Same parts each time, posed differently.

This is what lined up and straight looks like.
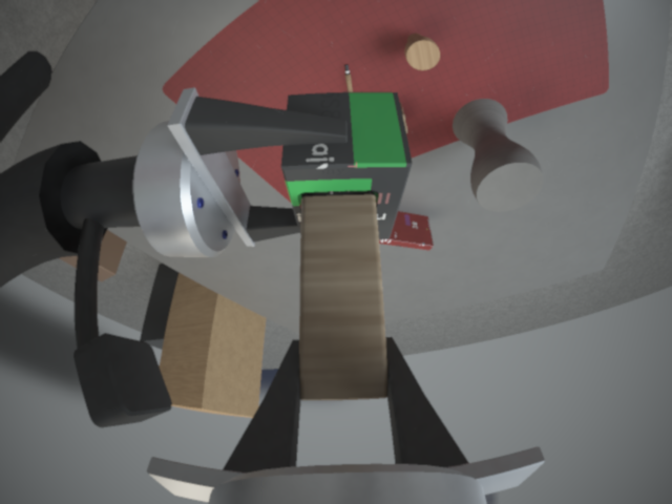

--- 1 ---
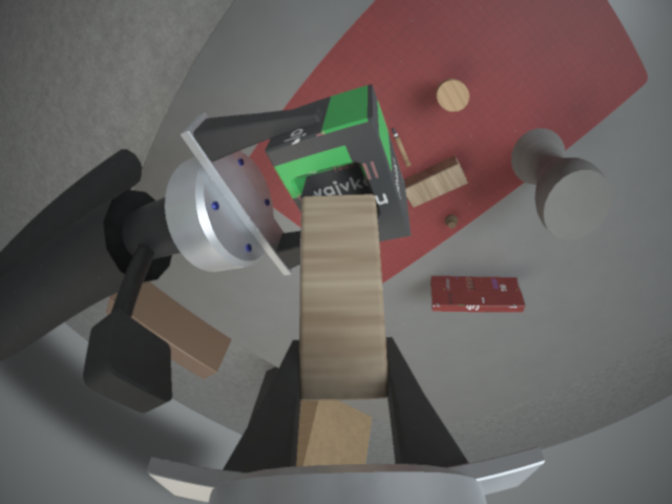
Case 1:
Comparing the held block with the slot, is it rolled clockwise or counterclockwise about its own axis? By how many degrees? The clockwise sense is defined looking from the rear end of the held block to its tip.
Clockwise, 20 degrees

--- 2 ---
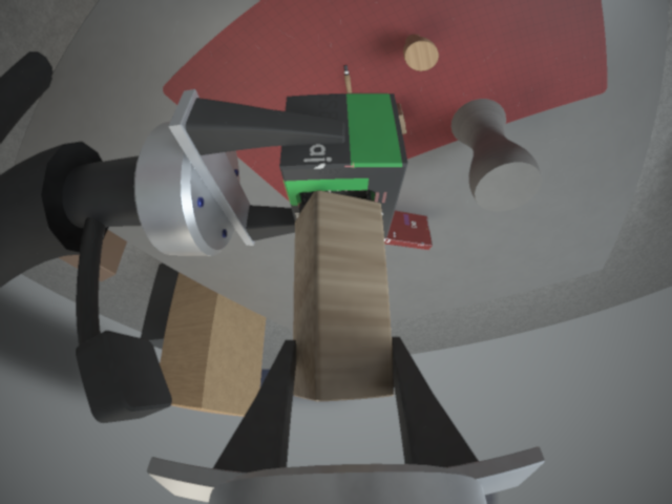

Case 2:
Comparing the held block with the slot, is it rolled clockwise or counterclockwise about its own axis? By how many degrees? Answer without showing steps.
Clockwise, 24 degrees

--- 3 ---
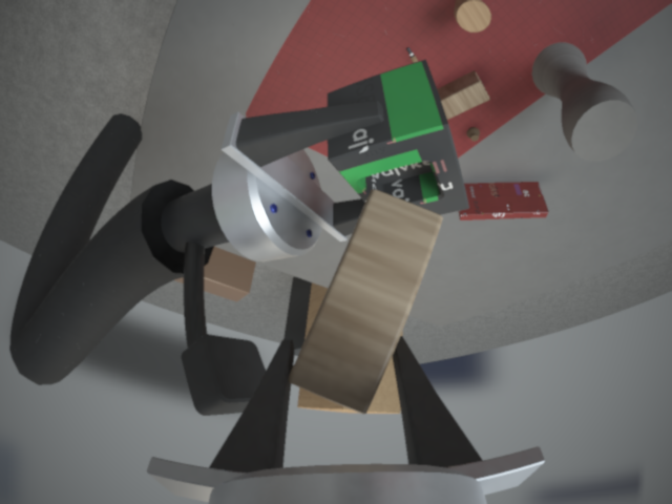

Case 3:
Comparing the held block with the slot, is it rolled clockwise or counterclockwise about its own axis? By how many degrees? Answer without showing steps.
Clockwise, 26 degrees

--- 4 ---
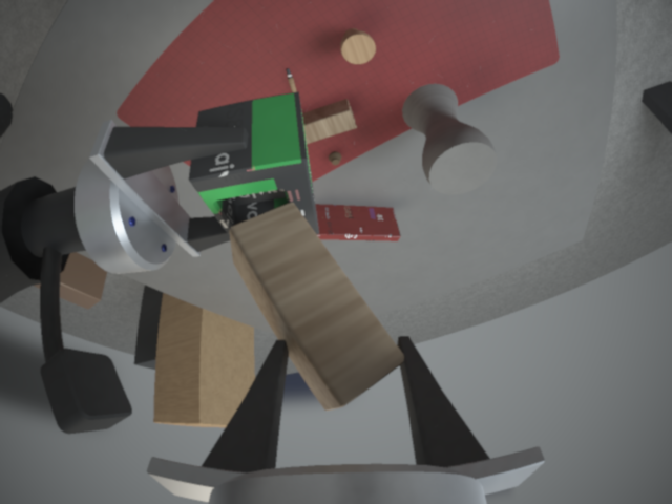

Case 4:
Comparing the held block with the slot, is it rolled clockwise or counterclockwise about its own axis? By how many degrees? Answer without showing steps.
Clockwise, 17 degrees

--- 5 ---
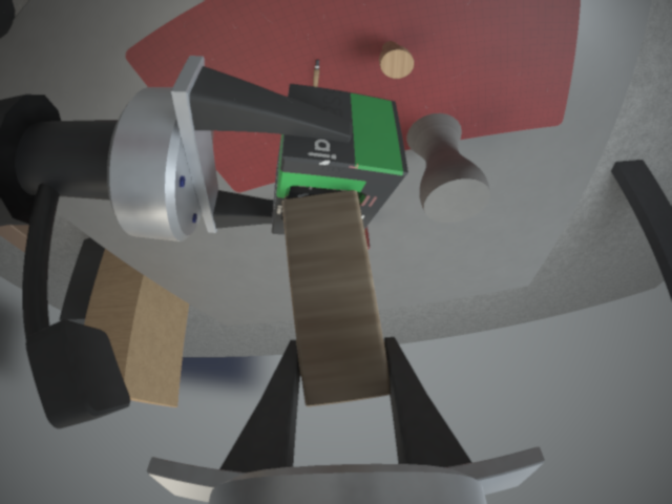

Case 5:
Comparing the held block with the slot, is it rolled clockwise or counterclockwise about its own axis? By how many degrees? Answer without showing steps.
Counterclockwise, 15 degrees

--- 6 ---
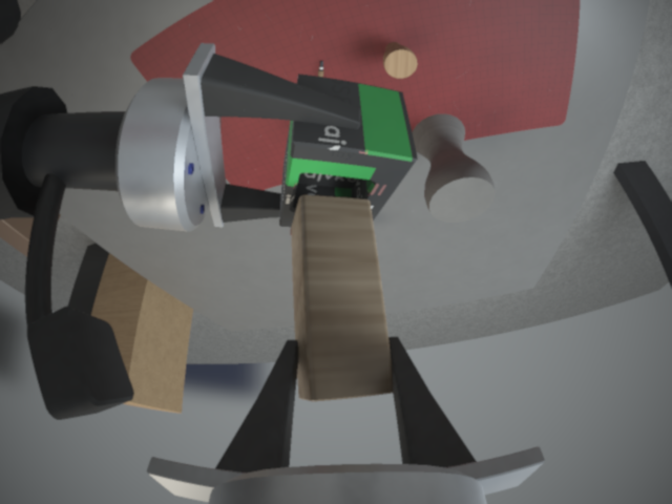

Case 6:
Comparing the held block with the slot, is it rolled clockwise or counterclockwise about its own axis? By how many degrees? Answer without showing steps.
Clockwise, 2 degrees
